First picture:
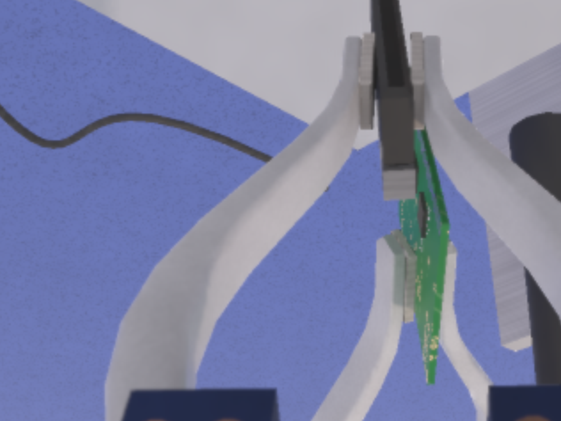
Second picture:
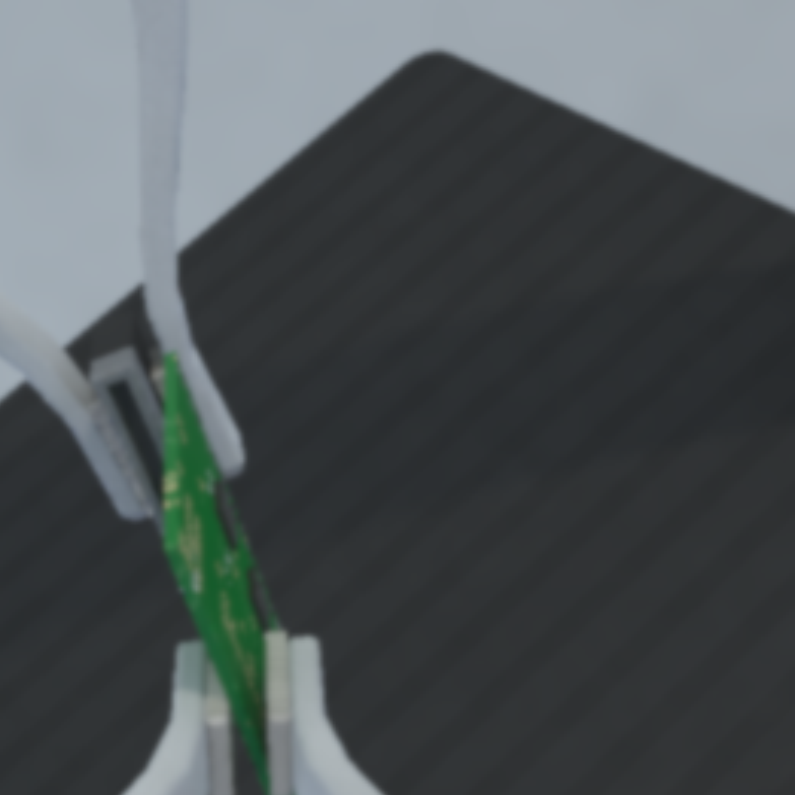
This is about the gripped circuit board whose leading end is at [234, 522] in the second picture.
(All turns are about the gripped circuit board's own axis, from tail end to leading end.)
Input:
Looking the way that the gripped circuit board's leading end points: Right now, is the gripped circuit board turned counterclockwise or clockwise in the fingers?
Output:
counterclockwise
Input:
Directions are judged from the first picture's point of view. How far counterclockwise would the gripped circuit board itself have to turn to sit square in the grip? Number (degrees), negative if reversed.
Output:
15
